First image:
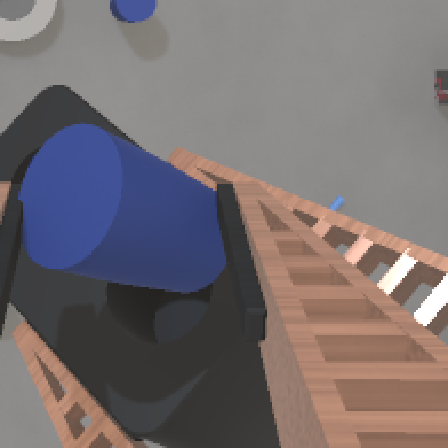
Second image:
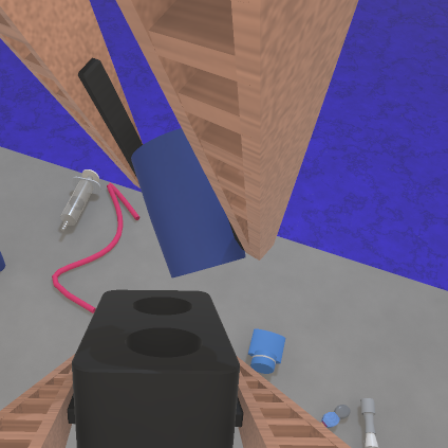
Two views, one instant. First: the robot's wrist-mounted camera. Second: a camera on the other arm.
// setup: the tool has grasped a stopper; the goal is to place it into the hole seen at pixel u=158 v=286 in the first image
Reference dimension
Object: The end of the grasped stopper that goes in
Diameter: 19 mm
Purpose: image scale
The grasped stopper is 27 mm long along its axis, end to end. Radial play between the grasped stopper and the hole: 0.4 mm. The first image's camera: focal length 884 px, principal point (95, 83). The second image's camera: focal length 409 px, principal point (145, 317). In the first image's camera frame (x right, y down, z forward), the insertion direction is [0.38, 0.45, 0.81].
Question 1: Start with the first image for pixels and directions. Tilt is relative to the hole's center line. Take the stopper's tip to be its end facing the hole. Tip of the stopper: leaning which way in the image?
Right
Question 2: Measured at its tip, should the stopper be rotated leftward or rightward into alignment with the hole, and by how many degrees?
Leftward, 21°
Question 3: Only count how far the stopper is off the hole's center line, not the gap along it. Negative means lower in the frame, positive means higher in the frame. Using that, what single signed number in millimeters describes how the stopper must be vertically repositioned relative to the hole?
-0.7 mm
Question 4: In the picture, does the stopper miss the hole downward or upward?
It misses upward in the picture.
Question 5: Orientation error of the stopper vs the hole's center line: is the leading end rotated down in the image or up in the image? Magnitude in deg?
Up, 1°
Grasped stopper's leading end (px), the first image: (190, 238)
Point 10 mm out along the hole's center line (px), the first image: (139, 270)
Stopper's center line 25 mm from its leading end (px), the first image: (77, 198)
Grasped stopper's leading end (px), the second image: (208, 268)
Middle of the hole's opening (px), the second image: (163, 341)
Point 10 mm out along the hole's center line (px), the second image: (164, 303)
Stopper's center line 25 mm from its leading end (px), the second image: (178, 155)
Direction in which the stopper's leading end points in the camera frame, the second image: [0.27, 0.96, 0.08]
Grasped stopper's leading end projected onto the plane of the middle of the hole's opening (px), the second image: (203, 354)
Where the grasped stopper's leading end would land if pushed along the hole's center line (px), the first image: (224, 275)
